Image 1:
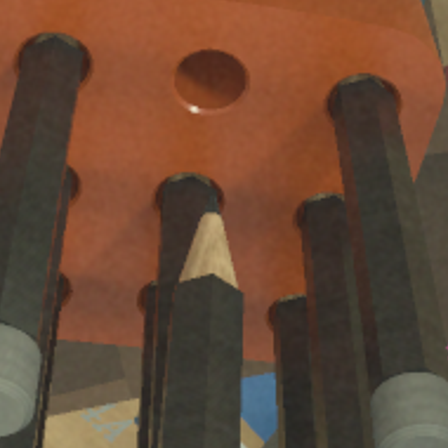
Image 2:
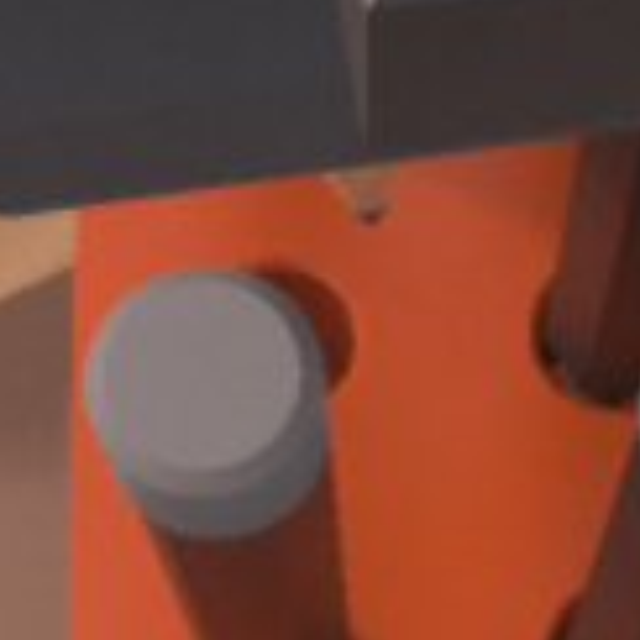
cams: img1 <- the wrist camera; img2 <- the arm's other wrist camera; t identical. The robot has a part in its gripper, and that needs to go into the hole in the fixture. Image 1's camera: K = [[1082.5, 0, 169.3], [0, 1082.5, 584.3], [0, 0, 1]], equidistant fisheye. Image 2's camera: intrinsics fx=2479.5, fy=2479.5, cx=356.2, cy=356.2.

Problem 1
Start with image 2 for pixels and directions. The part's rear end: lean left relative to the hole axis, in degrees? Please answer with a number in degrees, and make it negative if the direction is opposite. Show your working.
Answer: Leading end at [370, 218]
10 mm back along its center line: [364, 169]
If it were straight, that would be at [368, 164]
The difference has a component of 4.9 px left
At about 15.53 px/mm, that's 4.9 / 15.53 = 0.3 mm
Its rear end leans asin(0.3 / 10) = 2° that way, so its leading end points right
Final answer: 2
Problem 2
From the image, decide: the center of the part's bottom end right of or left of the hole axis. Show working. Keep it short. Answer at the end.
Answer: Leading end at [370, 218], hole at [278, 338]
Gap along the axis ≈ 21.9 mm
Pushed straight in, it lands at [374, 318]
Its miss has a component of 96.5 px right
Scale that way ≈ 13.05 px/mm
Offset = 96.5 / 13.05 = 7.4 mm
Final answer: Right
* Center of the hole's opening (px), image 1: [210, 82]
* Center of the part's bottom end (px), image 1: [212, 197]
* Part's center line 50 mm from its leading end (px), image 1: [198, 440]
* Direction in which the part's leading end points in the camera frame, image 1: [0.06, -0.83, 0.55]
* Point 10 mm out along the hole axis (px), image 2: [272, 297]
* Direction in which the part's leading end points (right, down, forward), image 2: [0.05, 0.26, 0.96]
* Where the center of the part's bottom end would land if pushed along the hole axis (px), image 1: [212, 119]
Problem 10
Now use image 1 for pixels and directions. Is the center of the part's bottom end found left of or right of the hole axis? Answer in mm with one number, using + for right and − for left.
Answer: 0.4
